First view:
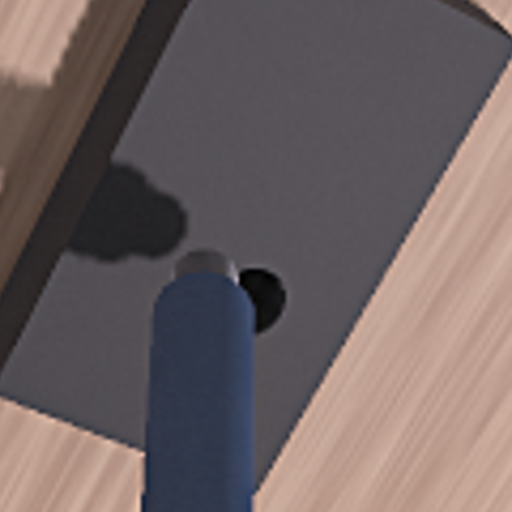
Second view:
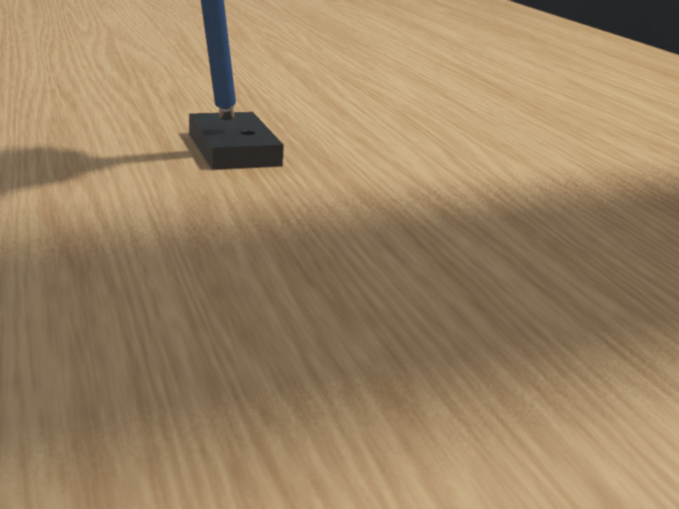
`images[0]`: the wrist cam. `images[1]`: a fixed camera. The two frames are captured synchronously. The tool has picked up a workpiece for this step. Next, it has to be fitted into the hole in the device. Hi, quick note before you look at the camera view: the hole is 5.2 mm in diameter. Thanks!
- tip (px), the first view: [204, 278]
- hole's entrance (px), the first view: [250, 302]
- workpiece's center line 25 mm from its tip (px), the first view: [198, 479]
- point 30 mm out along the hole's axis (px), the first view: [374, 495]
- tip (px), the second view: [227, 116]
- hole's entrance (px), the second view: [247, 132]
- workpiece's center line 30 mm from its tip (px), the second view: [216, 34]
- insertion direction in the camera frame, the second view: [-0.08, 0.90, 0.43]
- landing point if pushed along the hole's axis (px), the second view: [226, 131]
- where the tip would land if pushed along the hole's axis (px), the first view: [185, 248]
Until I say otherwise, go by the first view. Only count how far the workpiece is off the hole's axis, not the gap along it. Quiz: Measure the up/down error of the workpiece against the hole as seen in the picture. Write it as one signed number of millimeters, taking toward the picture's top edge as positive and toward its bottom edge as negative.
+4.7 mm
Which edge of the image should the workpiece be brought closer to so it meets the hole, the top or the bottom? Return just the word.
bottom
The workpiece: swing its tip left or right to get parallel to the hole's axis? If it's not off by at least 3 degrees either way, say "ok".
left
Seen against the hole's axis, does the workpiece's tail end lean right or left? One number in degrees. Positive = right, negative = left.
-15
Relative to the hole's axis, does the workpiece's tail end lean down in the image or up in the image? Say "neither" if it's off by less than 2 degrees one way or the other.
down
